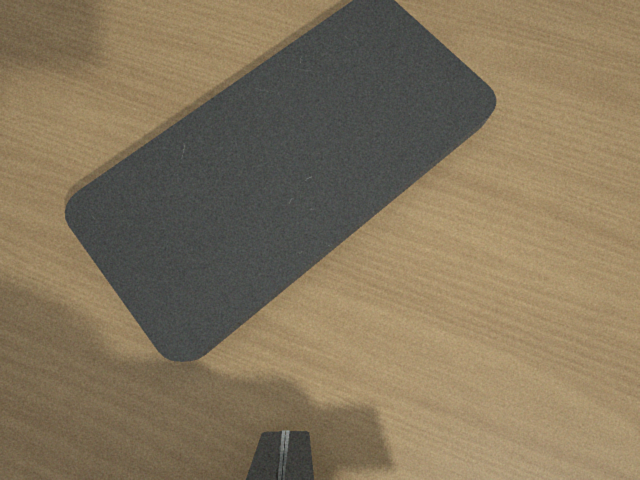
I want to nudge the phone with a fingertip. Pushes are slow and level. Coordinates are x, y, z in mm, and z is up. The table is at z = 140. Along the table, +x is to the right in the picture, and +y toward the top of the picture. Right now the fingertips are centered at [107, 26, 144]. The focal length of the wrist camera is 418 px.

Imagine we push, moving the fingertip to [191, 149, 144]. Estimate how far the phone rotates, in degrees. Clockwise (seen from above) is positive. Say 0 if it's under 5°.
0

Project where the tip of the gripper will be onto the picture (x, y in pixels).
[523, 68]

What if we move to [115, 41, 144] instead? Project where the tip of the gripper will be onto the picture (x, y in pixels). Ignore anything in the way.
[315, 380]

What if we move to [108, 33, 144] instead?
[290, 408]
